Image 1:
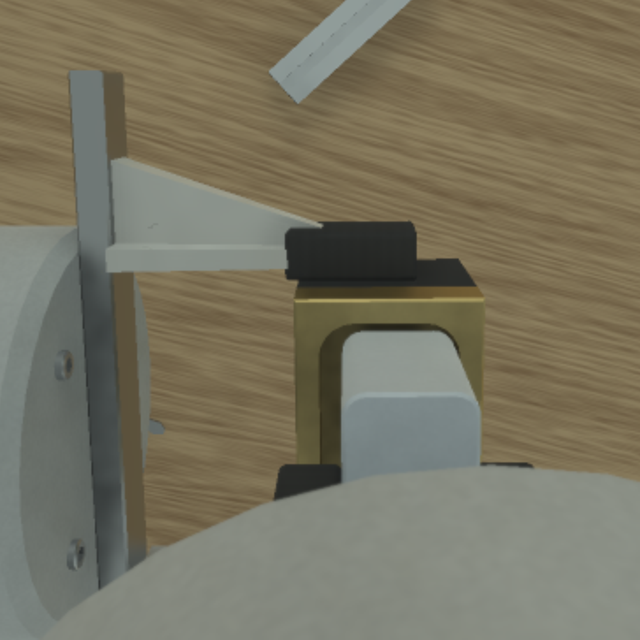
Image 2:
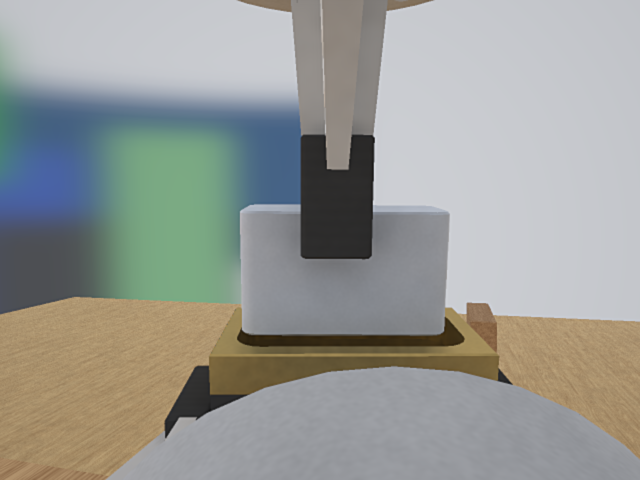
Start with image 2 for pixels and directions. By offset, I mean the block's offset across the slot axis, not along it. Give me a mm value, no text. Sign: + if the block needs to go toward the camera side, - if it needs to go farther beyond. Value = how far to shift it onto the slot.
1
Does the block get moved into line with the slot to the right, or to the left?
right
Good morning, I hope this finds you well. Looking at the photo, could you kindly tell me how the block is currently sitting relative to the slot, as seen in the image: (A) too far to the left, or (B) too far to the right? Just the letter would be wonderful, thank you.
A
